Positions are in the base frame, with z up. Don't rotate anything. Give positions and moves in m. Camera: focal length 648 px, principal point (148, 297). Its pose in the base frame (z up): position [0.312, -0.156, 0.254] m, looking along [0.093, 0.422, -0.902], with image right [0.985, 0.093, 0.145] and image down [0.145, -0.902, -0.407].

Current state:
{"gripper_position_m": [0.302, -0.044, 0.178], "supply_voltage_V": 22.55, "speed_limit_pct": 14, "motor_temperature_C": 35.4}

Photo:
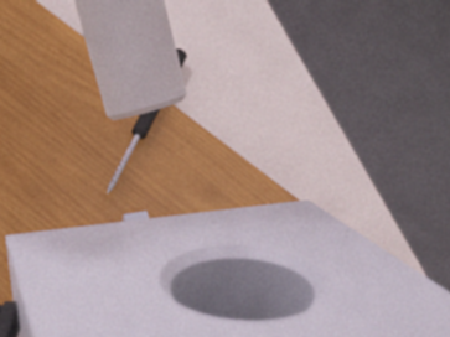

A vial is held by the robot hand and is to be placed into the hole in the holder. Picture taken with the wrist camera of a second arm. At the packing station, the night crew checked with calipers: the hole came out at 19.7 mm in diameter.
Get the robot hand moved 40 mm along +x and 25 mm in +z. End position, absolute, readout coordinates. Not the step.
[0.342, -0.044, 0.203]
